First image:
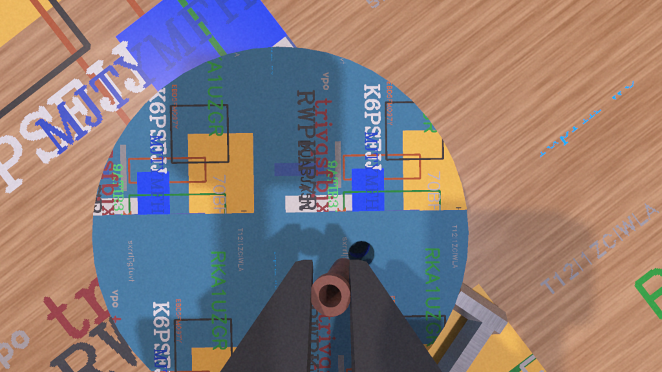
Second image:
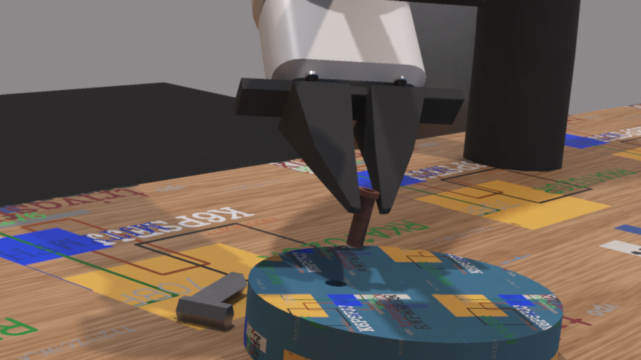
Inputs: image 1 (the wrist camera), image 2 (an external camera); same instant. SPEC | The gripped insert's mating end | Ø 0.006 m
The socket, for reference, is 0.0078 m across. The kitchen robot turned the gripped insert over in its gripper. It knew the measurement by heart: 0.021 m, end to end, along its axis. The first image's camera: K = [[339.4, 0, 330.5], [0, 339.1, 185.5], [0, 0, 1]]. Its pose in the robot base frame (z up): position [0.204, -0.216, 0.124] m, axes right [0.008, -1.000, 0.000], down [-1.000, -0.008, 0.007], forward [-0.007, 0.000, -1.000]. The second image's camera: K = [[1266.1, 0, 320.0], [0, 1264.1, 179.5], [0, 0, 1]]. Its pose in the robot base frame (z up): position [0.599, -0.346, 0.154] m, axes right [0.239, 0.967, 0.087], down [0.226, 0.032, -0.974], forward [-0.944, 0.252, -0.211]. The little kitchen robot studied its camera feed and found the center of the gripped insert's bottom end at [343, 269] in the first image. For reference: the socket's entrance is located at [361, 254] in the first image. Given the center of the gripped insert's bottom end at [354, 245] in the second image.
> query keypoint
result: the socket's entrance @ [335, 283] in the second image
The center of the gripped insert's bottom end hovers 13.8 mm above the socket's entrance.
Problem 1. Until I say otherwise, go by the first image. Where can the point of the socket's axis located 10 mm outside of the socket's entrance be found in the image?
[364, 261]
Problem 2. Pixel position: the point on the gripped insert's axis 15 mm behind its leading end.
[334, 287]
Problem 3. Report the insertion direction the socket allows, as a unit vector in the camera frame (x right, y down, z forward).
[0.00, -0.01, 1.00]
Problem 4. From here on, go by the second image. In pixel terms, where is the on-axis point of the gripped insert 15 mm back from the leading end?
[364, 205]
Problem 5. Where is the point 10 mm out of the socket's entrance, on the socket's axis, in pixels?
[338, 256]
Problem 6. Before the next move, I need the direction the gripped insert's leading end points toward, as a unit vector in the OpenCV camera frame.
[-0.25, 0.96, 0.16]
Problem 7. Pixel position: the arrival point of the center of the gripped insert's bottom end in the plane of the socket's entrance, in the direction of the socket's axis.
[350, 282]
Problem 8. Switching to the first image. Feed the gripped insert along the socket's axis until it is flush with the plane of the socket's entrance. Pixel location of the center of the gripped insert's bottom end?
[341, 257]
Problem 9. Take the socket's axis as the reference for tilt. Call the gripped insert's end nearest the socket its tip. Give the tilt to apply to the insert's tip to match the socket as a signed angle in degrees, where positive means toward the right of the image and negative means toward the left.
-10°
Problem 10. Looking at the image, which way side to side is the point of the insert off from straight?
Right
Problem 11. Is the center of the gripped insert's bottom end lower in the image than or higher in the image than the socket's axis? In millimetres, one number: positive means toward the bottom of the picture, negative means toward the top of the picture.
1.1
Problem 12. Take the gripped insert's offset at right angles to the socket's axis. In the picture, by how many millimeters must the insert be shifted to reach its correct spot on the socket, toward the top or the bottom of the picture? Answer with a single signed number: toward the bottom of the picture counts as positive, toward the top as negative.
-1.1 mm
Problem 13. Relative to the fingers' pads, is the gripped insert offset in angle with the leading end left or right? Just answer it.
right
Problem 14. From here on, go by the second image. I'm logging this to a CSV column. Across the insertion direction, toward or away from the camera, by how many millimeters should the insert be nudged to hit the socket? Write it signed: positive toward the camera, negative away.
2.8
